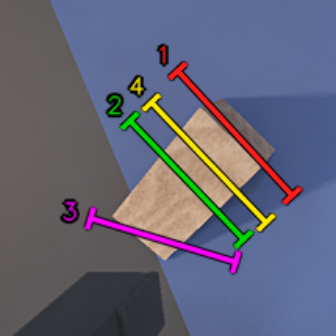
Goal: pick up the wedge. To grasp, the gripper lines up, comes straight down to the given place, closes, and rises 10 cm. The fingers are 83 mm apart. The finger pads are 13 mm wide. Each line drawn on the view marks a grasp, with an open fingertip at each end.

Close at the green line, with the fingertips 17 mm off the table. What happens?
It's held firmly, and lifts cleanly.
